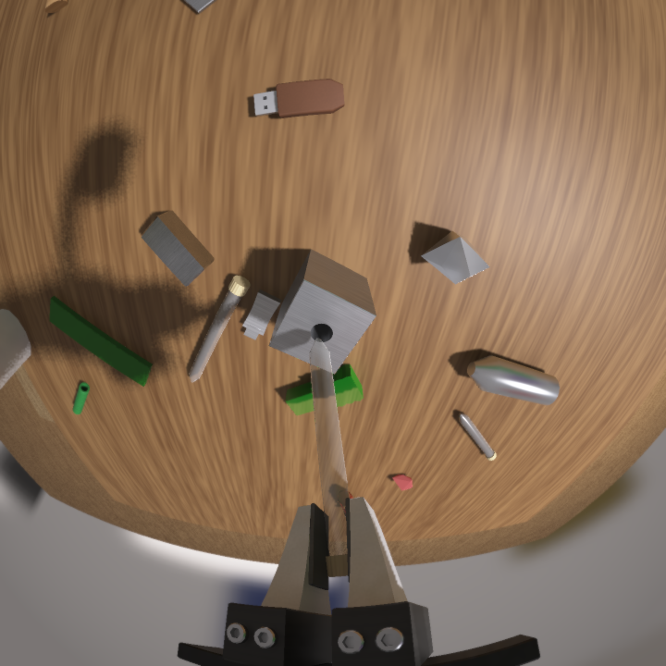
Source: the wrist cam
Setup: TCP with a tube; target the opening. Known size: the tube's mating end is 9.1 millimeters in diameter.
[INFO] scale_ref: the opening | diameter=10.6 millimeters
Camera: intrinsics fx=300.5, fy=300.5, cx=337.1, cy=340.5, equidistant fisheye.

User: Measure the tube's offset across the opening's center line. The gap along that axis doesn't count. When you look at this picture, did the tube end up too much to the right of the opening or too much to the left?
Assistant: left
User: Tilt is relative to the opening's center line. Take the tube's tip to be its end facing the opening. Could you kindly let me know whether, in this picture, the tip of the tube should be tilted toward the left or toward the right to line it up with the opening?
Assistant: The tip should be tilted toward the right.
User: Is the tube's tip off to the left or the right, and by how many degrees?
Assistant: The left, 7.4°
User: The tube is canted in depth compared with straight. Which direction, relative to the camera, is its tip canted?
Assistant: Toward the camera
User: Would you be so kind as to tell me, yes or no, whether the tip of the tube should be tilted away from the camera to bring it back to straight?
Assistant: Yes
